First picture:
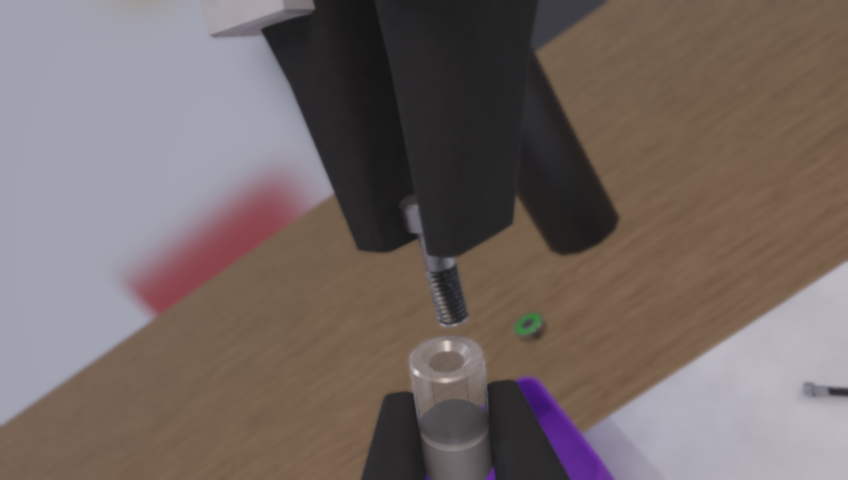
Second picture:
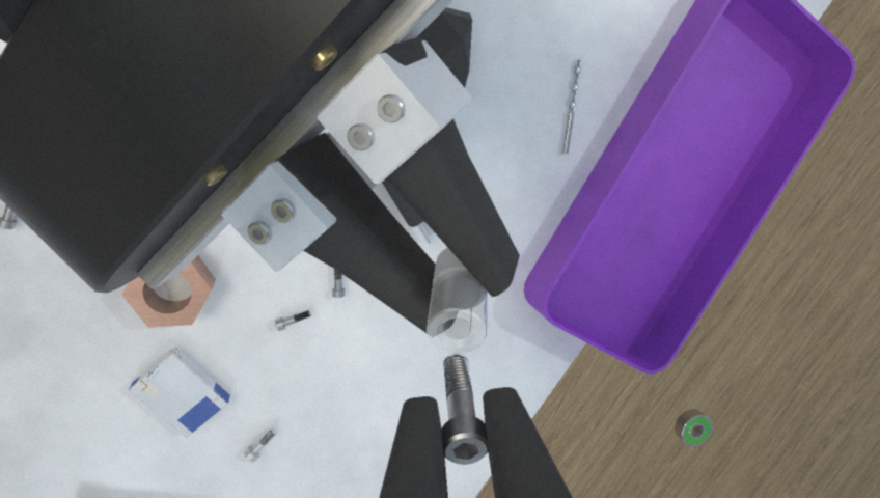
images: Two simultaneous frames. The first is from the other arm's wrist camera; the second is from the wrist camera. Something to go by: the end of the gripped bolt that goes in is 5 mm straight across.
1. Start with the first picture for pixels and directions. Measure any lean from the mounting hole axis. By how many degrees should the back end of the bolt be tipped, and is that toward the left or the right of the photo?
7°, toward the right.
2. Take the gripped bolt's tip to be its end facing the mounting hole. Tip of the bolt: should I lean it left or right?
Left.
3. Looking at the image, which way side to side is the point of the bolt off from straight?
Right
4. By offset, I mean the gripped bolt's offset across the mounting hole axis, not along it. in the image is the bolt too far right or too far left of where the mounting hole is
too far right
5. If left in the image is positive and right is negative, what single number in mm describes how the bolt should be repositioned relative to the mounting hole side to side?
+1.9 mm
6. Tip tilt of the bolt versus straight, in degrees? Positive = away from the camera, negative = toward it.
-4°
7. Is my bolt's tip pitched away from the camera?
No.
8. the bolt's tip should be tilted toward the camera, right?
no
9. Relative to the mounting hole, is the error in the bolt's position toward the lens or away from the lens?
Away from the lens
